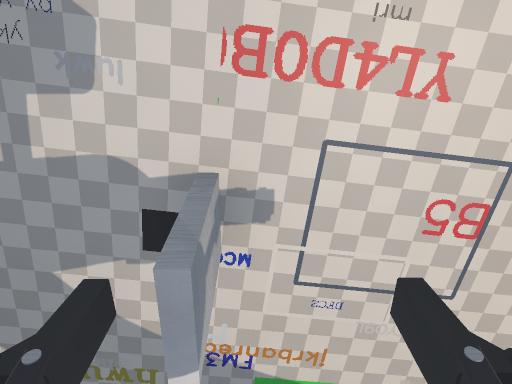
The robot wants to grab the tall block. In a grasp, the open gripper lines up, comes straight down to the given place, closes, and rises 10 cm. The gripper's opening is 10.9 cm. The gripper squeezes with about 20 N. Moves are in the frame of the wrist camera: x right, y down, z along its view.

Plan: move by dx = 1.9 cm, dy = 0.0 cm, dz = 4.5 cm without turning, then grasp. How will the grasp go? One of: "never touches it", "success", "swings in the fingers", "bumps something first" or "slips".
bumps something first
